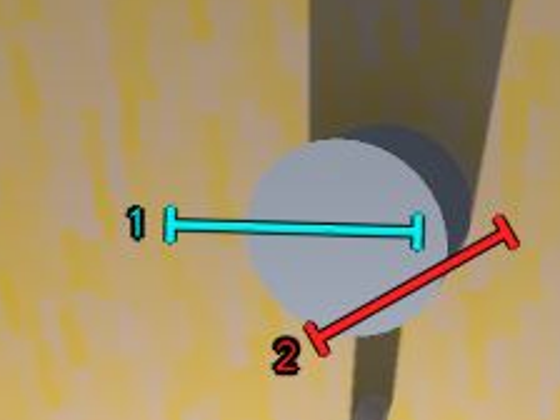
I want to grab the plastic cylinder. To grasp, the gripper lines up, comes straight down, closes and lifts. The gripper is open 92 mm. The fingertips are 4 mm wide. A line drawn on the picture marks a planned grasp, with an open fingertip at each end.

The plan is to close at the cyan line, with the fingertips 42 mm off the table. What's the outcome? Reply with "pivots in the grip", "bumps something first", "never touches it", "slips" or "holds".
bumps something first
